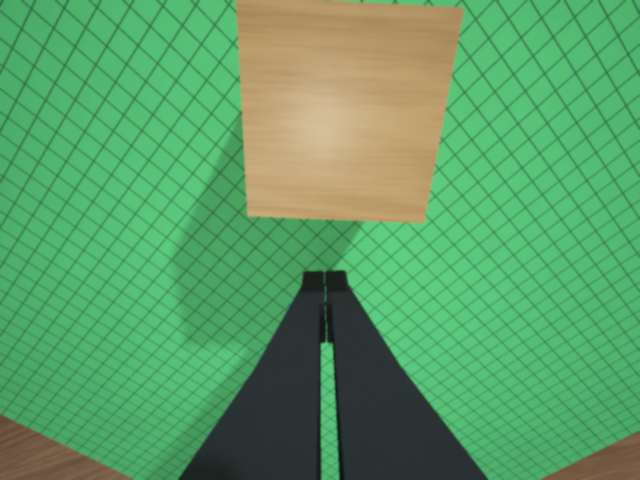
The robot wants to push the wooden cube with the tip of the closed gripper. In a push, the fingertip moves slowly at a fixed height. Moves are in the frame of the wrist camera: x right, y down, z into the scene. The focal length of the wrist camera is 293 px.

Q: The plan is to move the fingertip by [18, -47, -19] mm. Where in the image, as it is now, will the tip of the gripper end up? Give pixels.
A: [372, 178]

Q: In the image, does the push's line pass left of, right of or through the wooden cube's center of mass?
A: Right of it

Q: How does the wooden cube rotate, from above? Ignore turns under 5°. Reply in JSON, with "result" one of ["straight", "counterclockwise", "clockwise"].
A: {"result": "counterclockwise"}

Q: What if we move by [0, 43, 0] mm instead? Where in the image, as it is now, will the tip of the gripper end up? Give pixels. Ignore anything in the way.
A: [325, 383]
